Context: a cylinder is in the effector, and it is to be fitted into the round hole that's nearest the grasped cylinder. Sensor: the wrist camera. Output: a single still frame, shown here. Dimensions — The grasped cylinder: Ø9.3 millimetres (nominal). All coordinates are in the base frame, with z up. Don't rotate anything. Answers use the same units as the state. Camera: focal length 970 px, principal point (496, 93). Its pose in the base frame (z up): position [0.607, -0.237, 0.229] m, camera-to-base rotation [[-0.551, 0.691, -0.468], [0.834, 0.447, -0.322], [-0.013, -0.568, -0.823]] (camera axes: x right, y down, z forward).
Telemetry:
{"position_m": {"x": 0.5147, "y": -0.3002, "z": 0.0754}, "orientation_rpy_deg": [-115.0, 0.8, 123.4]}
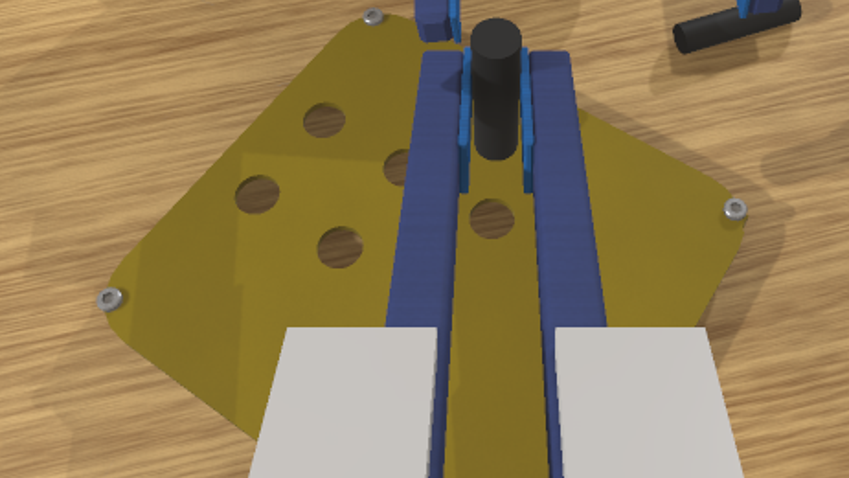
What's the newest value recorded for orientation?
[-115.0, 0.8, 123.4]
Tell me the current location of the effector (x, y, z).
{"x": 0.5147, "y": -0.3002, "z": 0.0754}
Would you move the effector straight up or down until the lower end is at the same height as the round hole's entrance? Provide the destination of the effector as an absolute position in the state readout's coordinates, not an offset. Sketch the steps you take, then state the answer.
Now at {"x": 0.5147, "y": -0.3002, "z": 0.0754}
Move by {"x": 0.0000, "y": 0.0000, "z": -0.0443}
x: 0.5147 + 0.0000 = 0.5147
y: -0.3002 + 0.0000 = -0.3002
z: 0.0754 - 0.0443 = 0.0311
Answer: {"x": 0.5147, "y": -0.3002, "z": 0.0311}
